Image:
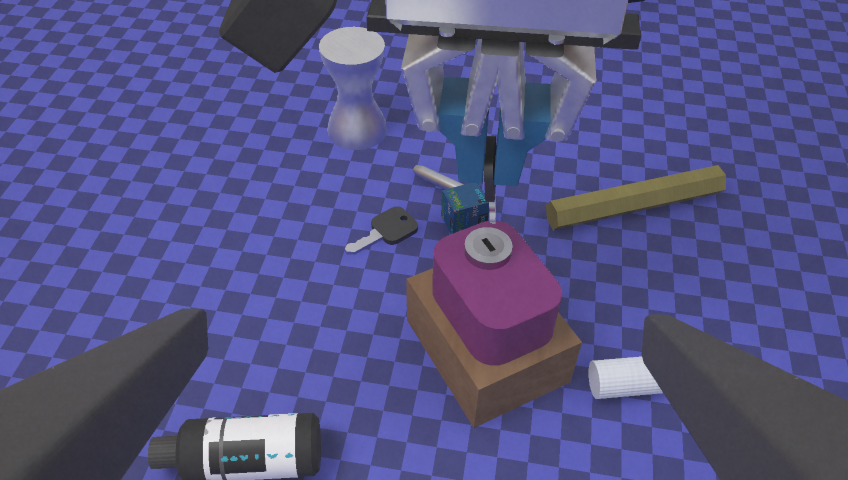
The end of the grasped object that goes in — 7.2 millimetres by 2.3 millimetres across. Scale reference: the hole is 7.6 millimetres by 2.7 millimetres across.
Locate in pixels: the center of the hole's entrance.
[488, 244]
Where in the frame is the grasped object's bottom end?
[493, 221]
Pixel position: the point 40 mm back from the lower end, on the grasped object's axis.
[489, 152]
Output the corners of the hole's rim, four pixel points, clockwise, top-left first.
[481, 239], [486, 237], [495, 249], [490, 252]
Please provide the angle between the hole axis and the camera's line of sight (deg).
42°
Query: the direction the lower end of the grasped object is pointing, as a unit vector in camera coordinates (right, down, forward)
[0.10, 0.62, 0.78]
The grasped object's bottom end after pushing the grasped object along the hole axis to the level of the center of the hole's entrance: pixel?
[491, 238]
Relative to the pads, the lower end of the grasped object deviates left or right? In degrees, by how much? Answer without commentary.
right, 6°
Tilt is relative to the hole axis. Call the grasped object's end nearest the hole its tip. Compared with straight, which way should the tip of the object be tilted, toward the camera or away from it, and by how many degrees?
Toward the camera, 4°
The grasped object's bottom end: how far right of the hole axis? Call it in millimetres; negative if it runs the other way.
1
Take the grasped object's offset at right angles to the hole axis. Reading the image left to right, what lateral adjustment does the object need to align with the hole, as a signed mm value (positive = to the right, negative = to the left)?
-1 mm
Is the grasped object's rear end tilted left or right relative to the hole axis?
left
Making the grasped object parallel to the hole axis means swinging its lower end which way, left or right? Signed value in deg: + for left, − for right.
6
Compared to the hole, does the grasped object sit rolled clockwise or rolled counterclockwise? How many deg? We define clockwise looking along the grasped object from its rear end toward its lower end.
clockwise, 34°
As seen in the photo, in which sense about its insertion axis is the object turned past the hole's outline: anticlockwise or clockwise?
clockwise
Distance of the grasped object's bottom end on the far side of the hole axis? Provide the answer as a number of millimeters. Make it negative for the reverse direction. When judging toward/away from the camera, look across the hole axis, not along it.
4
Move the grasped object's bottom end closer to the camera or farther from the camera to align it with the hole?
closer
